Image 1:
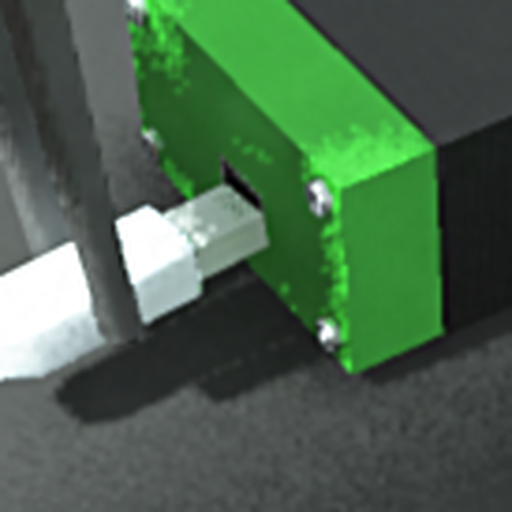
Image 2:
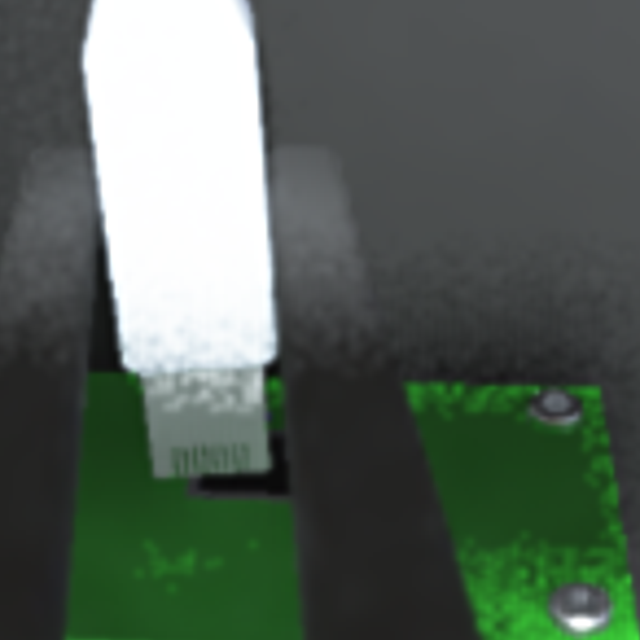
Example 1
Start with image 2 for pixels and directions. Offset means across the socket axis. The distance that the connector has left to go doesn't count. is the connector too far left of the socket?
yes
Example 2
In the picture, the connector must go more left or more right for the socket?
More right
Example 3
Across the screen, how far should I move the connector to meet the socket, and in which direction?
5 mm to the right
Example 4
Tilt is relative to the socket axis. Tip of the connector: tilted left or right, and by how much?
Right by 4.6°
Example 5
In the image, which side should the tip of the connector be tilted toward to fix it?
Left
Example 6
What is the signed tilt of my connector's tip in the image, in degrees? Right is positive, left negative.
4.6°
